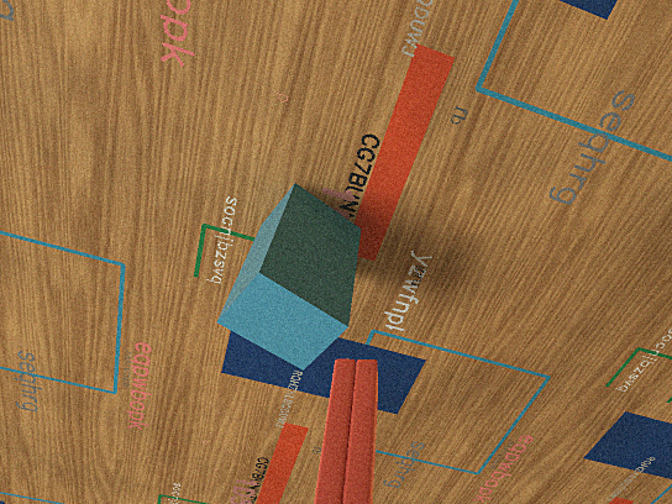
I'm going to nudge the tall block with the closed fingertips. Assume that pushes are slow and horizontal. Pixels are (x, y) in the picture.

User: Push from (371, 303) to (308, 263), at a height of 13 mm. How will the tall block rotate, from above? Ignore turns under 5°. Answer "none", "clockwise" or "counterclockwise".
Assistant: clockwise
